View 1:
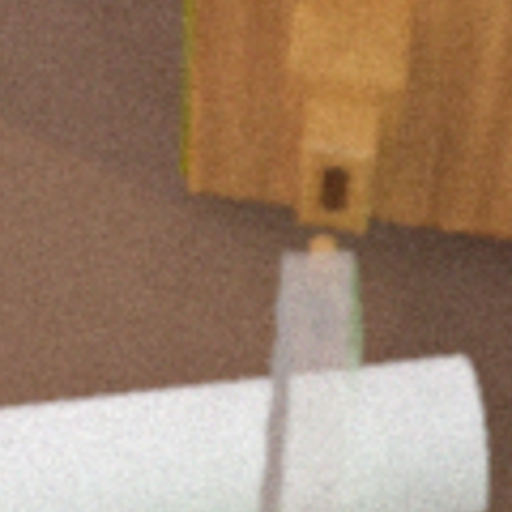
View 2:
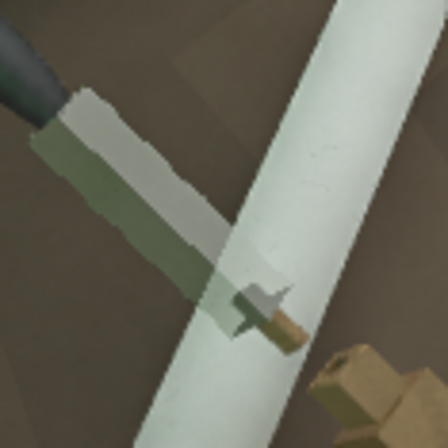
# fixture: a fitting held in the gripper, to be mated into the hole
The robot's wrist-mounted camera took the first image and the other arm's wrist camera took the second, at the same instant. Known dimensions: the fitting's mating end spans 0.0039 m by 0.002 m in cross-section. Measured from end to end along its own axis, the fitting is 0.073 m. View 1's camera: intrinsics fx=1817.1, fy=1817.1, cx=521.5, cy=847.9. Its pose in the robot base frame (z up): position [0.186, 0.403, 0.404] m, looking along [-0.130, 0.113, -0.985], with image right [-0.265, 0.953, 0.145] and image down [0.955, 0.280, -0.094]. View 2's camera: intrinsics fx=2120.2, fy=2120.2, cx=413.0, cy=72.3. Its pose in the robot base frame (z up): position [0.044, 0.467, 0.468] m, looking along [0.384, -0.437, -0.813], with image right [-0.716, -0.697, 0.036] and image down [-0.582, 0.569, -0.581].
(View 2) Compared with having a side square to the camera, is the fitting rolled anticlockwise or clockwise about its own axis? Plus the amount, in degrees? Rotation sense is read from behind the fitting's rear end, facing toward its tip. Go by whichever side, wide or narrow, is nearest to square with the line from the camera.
Hard to tell from this view: somewhere between 19° anticlockwise and 69° anticlockwise. I'd look again from closer, or from another side.
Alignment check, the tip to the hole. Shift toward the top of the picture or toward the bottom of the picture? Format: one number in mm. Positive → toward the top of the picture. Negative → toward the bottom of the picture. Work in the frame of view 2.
1.3
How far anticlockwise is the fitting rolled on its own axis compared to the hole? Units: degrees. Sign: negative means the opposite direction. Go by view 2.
11
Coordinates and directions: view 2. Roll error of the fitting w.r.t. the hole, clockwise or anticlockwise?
anticlockwise
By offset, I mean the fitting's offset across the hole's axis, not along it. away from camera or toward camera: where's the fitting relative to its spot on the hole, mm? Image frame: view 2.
away from camera, 3.5 mm
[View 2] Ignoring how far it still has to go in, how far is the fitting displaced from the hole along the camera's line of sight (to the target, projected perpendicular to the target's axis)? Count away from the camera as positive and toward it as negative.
+3.5 mm
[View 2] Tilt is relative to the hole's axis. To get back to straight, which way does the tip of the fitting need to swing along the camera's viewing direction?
Toward the camera
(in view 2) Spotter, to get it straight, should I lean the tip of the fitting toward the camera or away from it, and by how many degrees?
Toward the camera, 2°
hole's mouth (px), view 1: [334, 190]
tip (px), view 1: [326, 256]
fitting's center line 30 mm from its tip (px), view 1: [309, 499]
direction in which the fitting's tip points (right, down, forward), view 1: [-0.03, -0.78, 0.63]
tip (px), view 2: [298, 346]
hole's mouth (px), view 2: [335, 365]
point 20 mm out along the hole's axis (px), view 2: [204, 238]
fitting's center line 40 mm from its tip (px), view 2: [34, 93]
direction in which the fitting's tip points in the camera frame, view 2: [0.69, 0.70, 0.21]
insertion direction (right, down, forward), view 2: [0.69, 0.70, 0.17]
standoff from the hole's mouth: 3.7 mm
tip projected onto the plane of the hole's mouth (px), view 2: [321, 369]
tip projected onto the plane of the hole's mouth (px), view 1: [328, 229]
